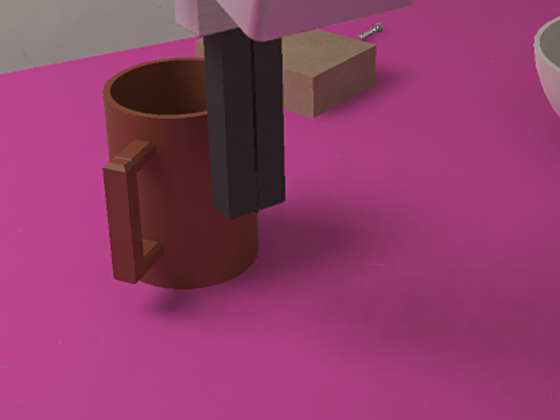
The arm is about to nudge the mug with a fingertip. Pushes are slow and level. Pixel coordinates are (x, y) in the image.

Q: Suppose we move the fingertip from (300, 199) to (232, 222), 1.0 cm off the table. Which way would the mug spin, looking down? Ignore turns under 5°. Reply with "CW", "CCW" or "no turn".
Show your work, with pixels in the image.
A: In the image, it goes mostly left.
The center of mass is at (178, 187). Projected to the push's height, it's at (181, 239).
The push's line passes through the center of mass.
Pushing left, through the center of mass, slides it with almost no turn.
Answer: no turn
